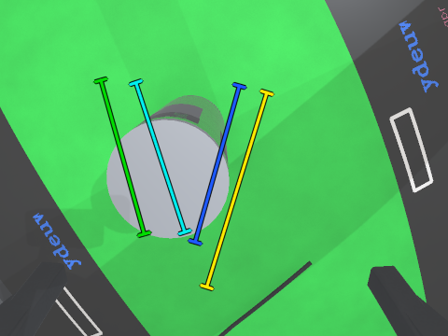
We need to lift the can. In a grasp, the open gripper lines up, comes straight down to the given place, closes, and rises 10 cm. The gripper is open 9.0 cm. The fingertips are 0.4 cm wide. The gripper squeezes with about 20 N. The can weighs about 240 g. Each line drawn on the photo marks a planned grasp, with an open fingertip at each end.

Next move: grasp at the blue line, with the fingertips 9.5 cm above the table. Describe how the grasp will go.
It slips out as the fingers close.
